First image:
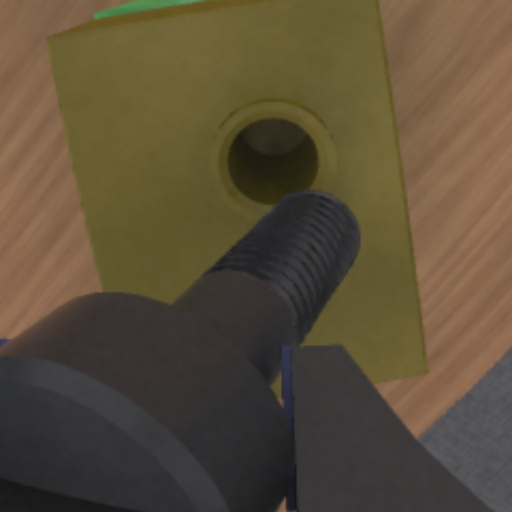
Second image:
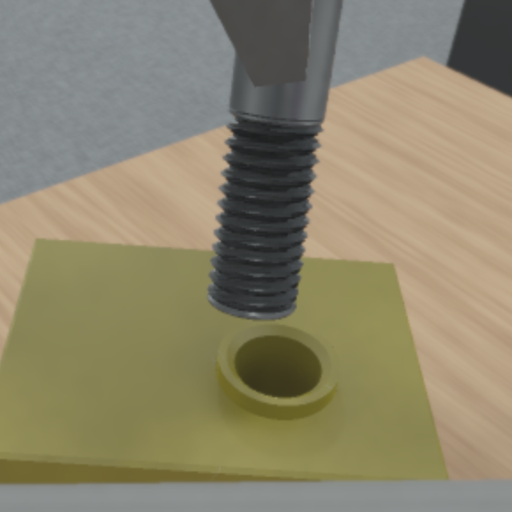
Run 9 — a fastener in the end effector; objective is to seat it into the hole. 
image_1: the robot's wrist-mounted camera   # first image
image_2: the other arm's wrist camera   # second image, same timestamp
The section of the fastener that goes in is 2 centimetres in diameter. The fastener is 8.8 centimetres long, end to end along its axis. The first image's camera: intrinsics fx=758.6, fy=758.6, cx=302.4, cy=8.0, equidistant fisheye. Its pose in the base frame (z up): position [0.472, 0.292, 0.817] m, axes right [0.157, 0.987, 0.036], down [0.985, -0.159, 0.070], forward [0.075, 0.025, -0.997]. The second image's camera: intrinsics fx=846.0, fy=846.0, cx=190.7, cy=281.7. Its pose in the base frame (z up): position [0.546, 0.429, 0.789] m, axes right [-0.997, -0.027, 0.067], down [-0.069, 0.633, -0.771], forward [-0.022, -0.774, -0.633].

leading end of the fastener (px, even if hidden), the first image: (315, 233)
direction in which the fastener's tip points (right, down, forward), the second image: [-0.10, 0.94, 0.33]
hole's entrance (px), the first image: (273, 164)
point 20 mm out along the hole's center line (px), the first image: (273, 191)
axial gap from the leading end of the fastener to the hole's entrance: 22.9 mm
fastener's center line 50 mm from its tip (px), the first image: (214, 353)
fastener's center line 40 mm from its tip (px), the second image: (275, 119)
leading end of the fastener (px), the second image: (251, 304)

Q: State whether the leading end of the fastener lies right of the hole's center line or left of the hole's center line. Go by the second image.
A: left

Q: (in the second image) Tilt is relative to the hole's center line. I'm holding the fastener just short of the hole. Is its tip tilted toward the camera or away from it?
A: Toward the camera.

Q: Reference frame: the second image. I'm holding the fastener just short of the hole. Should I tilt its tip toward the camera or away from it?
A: Away from the camera.
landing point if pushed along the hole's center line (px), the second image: (240, 378)
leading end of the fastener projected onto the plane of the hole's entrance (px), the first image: (310, 198)

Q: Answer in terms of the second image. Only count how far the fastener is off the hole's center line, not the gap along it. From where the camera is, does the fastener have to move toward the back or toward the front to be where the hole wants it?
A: back
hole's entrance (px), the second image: (279, 359)
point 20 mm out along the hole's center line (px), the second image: (290, 296)
